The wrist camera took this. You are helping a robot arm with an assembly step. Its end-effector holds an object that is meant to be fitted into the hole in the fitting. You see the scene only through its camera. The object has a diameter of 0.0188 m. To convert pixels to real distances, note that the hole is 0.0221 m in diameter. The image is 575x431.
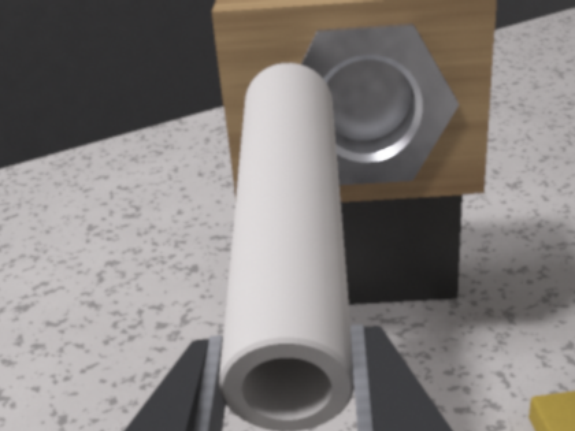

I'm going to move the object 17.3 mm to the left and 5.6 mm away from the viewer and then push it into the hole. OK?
Not yet. That move goes the wrong way. Swing the object's tail end 8 deg toward the viewer, pivoting on its tip. Shift the object 17.3 mm to the right and 5.6 mm away from the viewer. Then slide it straight in.

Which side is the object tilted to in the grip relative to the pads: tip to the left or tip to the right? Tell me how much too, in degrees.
0 deg

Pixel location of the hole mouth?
[367, 110]

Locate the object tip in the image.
[288, 105]

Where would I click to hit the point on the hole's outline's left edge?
[319, 114]

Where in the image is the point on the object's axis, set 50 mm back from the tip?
[287, 241]

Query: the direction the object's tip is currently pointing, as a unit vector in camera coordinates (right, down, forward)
[-0.02, -0.67, 0.74]

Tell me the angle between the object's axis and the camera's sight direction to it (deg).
27 deg

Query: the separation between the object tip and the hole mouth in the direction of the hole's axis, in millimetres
8.4 mm

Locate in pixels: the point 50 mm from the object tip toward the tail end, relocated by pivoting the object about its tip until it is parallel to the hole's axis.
[283, 206]

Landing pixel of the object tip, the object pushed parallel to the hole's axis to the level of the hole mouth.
[289, 92]
